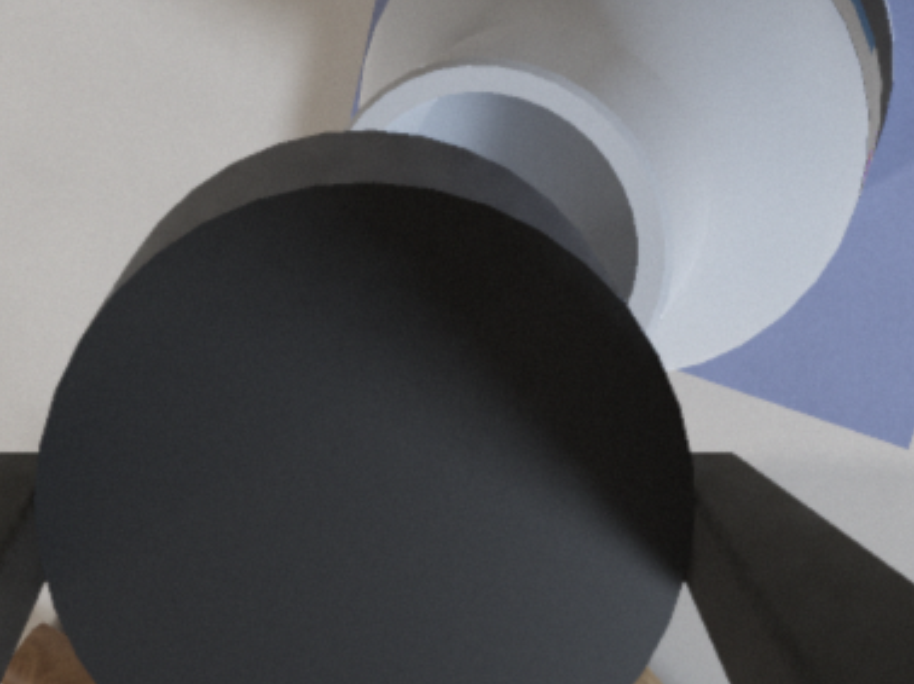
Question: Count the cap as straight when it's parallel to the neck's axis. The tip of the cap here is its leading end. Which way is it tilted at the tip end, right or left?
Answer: left
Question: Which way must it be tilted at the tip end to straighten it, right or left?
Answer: right
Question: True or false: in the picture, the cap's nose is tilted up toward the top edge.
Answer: False
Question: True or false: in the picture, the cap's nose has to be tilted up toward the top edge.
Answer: True
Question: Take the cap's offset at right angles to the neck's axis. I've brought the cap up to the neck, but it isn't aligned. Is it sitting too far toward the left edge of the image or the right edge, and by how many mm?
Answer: The right edge, 2.5 mm
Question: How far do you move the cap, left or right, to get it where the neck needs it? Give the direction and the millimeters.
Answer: 2.5 mm left
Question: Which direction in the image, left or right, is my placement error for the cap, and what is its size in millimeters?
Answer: Right, 2.5 mm
